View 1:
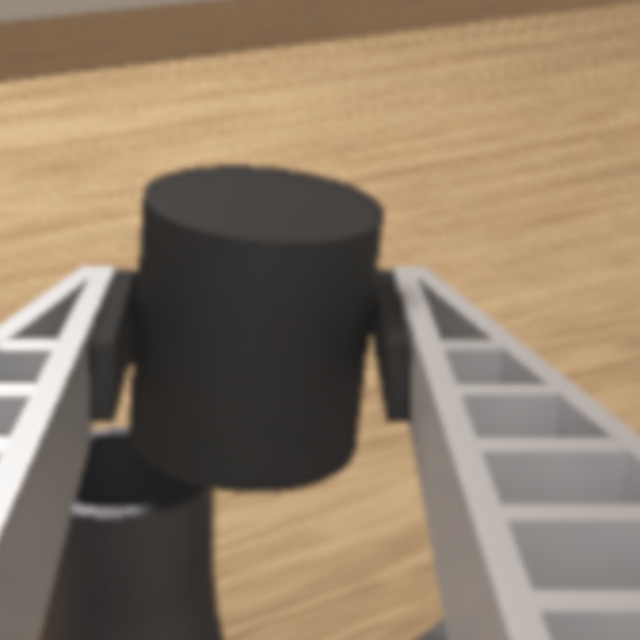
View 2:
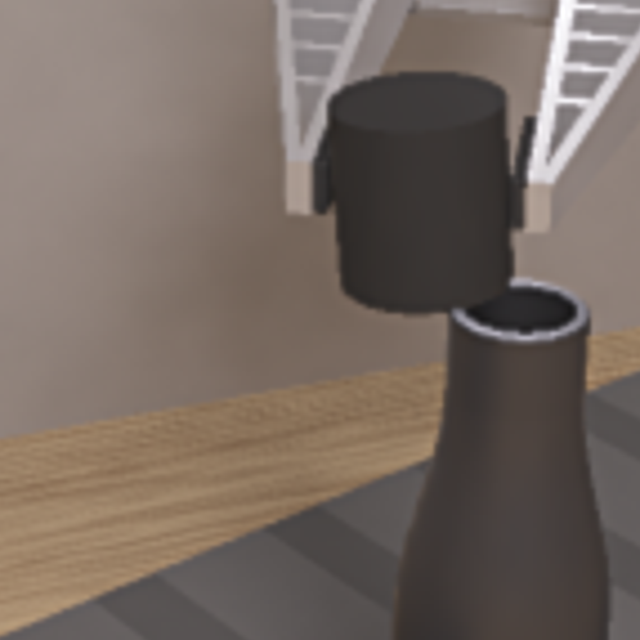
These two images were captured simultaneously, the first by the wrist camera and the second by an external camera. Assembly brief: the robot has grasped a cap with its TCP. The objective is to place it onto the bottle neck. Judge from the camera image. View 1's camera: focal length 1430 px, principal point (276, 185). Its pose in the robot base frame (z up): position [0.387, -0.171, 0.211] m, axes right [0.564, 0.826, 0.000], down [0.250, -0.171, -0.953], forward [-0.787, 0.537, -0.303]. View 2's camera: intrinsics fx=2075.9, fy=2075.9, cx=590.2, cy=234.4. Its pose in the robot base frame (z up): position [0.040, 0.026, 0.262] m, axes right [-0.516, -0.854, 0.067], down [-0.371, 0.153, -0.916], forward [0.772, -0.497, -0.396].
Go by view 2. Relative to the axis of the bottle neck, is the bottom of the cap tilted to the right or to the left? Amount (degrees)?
5° right

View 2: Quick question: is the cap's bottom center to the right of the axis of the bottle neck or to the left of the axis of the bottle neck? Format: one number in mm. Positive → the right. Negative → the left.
-13.1

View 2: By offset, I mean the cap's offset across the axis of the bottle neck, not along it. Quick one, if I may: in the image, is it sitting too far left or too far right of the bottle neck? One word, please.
left
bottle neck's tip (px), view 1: (119, 468)
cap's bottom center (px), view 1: (242, 436)
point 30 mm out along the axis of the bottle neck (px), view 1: (109, 200)
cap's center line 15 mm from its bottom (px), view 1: (254, 305)
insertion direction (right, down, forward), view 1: [0.00, 0.95, 0.30]
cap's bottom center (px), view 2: (427, 278)
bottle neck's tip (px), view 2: (519, 308)
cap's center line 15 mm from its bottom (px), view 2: (421, 178)
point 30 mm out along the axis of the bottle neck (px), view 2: (531, 107)
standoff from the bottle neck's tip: 3.6 mm
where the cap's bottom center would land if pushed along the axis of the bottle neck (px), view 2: (426, 301)
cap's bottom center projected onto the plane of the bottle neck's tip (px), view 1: (242, 466)

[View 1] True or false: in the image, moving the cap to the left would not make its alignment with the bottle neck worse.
True

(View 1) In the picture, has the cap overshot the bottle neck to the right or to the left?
It has overshot to the right.
